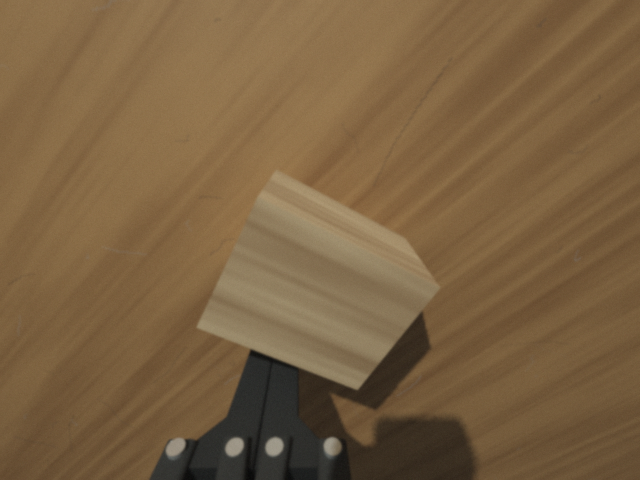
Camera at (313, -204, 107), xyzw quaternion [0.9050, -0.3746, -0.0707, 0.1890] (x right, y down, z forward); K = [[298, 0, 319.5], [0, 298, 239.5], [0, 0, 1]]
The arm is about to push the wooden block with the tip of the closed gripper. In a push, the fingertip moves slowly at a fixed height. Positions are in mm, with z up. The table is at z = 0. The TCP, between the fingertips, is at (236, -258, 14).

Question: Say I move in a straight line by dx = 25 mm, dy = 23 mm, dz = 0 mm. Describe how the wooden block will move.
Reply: It slides, and turns clockwise by about 10° (seen from above).

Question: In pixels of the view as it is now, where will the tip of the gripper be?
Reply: (275, 288)

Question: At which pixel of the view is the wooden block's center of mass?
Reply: (315, 275)
